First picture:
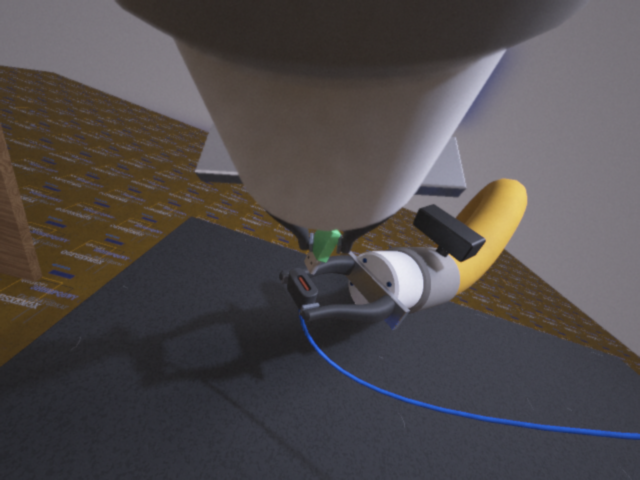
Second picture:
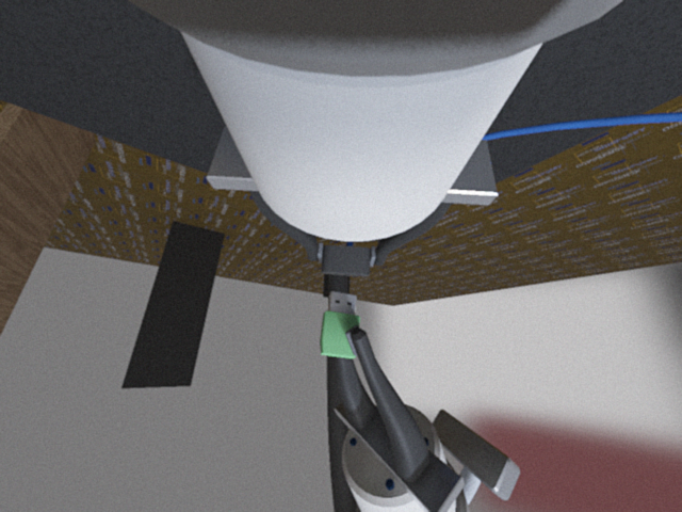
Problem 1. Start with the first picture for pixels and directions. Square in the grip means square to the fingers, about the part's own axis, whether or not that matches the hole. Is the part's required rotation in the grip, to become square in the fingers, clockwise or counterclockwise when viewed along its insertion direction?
Clockwise
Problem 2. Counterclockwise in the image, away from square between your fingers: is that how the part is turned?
Yes
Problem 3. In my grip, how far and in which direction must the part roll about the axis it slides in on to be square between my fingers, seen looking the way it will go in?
24° clockwise
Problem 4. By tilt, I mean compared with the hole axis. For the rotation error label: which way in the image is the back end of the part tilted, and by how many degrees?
Right, 16°
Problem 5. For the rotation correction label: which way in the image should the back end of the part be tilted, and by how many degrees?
Left, 16°
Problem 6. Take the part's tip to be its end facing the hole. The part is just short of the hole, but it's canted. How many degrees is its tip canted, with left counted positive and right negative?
+16°
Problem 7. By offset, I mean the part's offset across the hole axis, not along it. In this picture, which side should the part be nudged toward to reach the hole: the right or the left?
It should be nudged toward the left.
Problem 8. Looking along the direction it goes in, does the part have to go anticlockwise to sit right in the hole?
Yes
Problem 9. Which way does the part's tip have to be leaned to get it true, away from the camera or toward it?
Away
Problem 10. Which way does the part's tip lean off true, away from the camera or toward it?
Toward
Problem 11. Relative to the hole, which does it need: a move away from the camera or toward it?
toward
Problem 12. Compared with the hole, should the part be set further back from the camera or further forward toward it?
Further forward
